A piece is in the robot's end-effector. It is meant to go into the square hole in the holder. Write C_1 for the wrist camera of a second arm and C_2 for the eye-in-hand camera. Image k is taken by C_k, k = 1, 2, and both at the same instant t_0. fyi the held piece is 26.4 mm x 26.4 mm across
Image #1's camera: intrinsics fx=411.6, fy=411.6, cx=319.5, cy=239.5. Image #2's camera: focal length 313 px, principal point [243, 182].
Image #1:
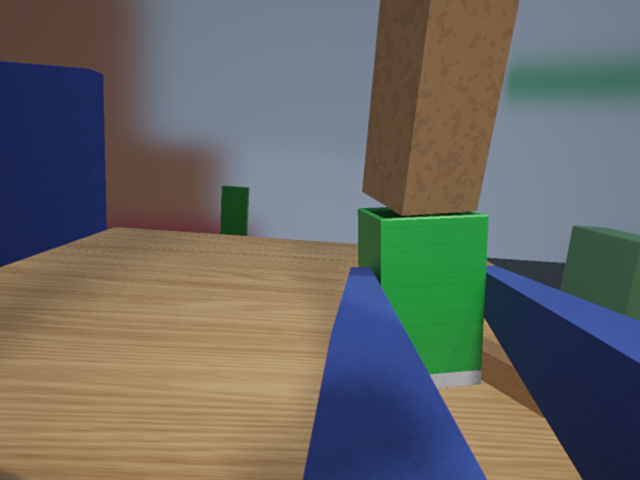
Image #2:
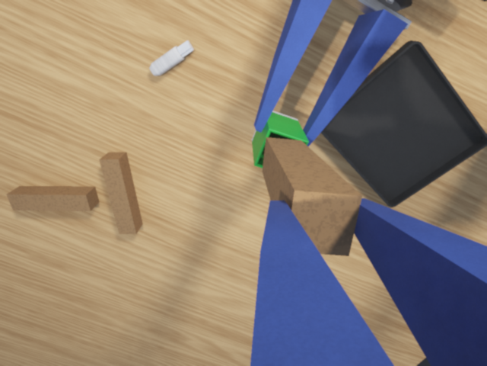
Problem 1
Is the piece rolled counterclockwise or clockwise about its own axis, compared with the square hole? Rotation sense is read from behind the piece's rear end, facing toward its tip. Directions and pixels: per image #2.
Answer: counterclockwise

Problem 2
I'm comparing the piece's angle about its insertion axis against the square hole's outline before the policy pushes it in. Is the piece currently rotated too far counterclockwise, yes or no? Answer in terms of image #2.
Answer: Yes.

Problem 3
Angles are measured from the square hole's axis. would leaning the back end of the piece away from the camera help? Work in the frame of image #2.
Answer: yes

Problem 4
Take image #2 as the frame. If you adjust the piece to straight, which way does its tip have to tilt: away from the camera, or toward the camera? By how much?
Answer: Toward the camera, 11 degrees

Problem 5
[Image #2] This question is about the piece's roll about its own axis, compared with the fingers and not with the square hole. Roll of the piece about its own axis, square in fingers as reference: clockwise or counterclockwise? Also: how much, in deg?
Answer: clockwise, 6°

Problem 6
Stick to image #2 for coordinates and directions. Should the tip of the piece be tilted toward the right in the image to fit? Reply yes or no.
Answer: yes
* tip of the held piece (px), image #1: [416, 200]
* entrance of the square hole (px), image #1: [416, 211]
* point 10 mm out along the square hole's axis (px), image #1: [416, 179]
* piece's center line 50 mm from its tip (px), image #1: [441, 27]
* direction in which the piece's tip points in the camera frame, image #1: [-0.05, 0.93, 0.36]
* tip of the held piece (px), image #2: [281, 156]
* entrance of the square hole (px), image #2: [281, 154]
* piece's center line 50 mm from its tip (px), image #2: [292, 175]
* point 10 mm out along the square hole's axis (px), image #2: [282, 160]
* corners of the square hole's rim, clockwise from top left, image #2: [270, 132], [305, 143], [290, 174], [257, 164]
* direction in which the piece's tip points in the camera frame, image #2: [-0.02, -0.31, 0.95]
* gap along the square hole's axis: 3.3 mm
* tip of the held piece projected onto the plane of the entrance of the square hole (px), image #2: [280, 154]
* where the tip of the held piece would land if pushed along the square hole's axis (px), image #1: [416, 211]

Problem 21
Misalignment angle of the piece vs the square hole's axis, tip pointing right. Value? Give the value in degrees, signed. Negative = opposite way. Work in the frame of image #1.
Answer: -7

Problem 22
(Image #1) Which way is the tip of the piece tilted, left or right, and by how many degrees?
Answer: Left, 7 degrees
